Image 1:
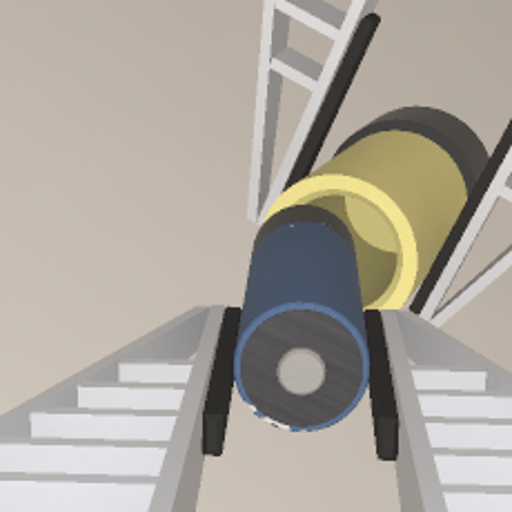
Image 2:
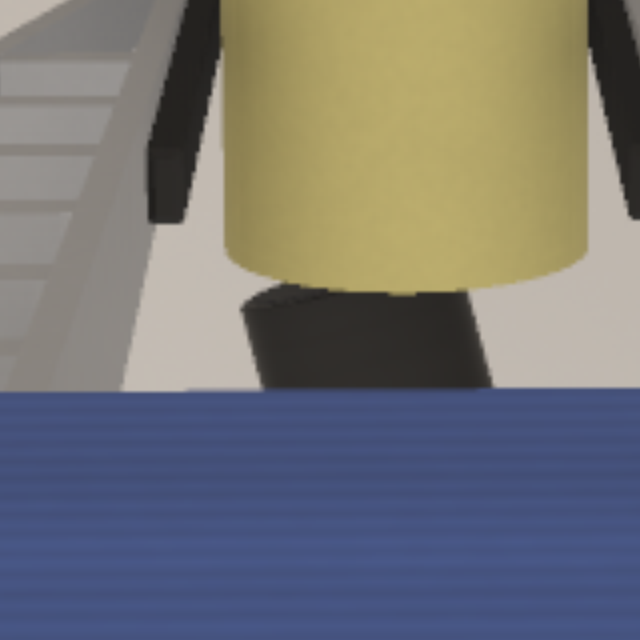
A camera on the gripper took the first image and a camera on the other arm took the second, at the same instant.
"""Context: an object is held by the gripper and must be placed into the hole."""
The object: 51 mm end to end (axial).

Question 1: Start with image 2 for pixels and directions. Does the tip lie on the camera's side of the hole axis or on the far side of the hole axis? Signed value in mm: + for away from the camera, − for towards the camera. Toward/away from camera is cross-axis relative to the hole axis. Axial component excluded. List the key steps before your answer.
Image 2: tip at [347, 273], hole at [406, 243]
Image 1: tip at [303, 254], hole at [336, 255]
Let g be the gap along the axis, d the offset away from image 2's camera, and s the offset to the right in image 2
s ≈ -3.8 mm
In image 2 it looks 1.8 mm out along the axis: 0.97 g - 0.25 d = 1.8
In image 1 it looks 3.2 mm out along the axis: 0.37 g + 0.88 d - 0.29 s = 3.2
Solving: g = 2.2 mm, d = 1.4 mm
Answer: 1.4
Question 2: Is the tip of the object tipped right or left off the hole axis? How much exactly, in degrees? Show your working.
Tip at [347, 273]
10 mm back along its center line: [387, 425]
If it were straight, that would be at [349, 424]
The difference has a component of 39.0 px right
At about 15.64 px/mm, that's 39.0 / 15.64 = 2.5 mm
Its rear end leans asin(2.5 / 10) = 14° that way, so its tip points left
Answer: 14 degrees left
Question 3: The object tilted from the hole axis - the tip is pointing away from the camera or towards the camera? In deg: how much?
9 degrees away
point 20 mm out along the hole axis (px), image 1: [292, 295]
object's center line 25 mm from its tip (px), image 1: [302, 303]
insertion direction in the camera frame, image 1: [0.33, -0.27, 0.90]
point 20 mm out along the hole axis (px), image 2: [409, 548]
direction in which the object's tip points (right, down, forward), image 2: [-0.26, -0.96, 0.03]
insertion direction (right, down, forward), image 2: [-0.01, -0.99, -0.12]
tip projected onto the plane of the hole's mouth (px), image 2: [346, 238]
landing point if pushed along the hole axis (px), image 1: [308, 250]
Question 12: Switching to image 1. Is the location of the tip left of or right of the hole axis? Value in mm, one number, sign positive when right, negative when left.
-4.1
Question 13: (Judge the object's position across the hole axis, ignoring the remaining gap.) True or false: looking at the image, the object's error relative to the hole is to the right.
False
